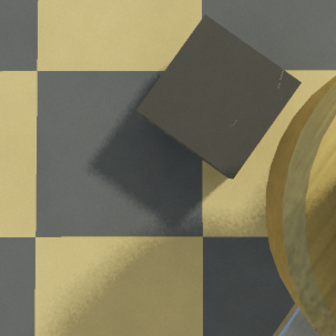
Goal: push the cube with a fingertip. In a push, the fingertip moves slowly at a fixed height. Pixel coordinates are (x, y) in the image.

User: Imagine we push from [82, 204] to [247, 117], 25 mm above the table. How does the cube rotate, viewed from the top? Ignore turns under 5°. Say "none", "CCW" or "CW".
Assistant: CCW

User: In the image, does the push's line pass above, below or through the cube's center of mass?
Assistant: Below it

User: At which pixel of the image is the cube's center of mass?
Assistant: [217, 102]

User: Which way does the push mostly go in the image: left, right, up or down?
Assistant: right
